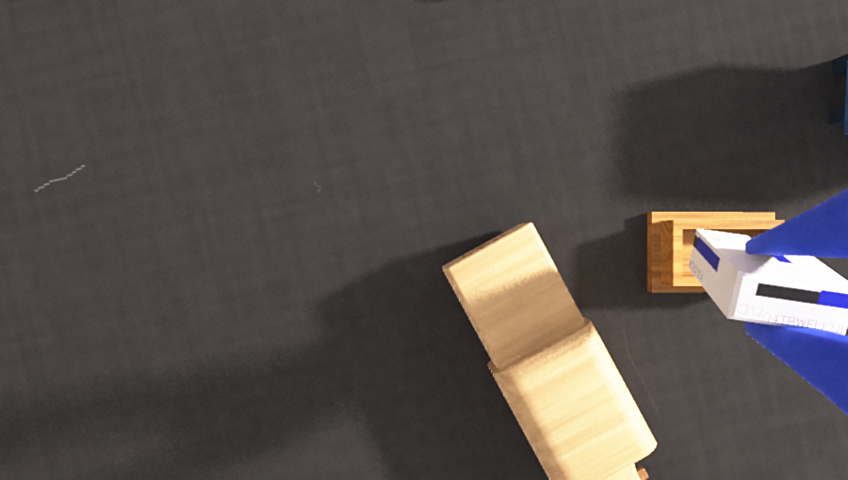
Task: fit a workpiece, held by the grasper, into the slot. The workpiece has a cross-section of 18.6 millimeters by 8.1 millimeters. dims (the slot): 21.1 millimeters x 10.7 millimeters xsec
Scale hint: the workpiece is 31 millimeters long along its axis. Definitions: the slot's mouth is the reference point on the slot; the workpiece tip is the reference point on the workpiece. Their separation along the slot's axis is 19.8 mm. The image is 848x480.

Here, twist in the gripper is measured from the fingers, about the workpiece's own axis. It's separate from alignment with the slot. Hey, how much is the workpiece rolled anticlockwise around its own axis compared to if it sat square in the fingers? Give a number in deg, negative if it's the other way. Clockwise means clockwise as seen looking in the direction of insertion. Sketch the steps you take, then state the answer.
Across its tip, its midline runs from (735, 269) to (742, 238)
Square in the fingers, that would run from (737, 270) to (739, 238)
So it's rolled about 9° clockwise
Answer: -9
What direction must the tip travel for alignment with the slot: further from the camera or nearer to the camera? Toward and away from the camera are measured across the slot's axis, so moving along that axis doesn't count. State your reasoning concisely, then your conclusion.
Tip at (738, 254), slot at (729, 252)
Gap along the axis ≈ 19.8 mm
Pushed straight in, it lands at (699, 252)
Its miss has a component of 29.3 px nearer to the camera
Scale that way ≈ 4.4 px/mm
Offset = 29.3 / 4.4 = 6.7 mm
Answer: further
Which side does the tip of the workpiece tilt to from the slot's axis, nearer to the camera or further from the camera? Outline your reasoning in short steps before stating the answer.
Tip at (738, 254)
30 mm back along its center line: (789, 302)
If it were straight, that would be at (821, 257)
The difference has a component of 25.3 px nearer to the camera
At about 6.1 px/mm, that's 25.3 / 6.1 = 4.1 mm
Its back end leans asin(4.1 / 30) = 8° that way, so its tip points further from the camera
Answer: further
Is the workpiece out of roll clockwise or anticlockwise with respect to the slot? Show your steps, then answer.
Across its tip, its midline runs from (735, 269) to (742, 238)
Matched to the slot, that would run from (737, 269) to (740, 238)
So it's rolled about 7° clockwise
Answer: clockwise
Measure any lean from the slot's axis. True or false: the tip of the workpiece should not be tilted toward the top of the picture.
True
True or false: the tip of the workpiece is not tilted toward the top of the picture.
False
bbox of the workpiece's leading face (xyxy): [691, 232, 786, 276]
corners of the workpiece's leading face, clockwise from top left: (698, 232), (786, 244), (778, 276), (691, 263)
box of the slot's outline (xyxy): [682, 228, 775, 276]
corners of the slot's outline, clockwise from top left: (682, 228), (775, 228), (775, 276), (682, 276)
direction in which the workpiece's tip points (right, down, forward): [0.11, -0.24, 0.96]
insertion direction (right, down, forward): [-0.04, 0.00, 1.00]
